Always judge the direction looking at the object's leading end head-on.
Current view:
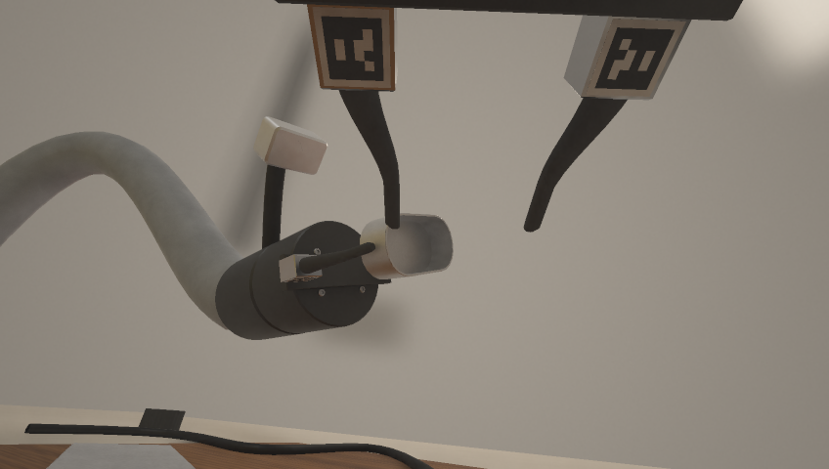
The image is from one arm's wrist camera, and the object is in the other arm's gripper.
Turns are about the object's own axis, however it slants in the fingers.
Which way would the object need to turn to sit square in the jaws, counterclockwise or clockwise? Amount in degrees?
clockwise, 4°
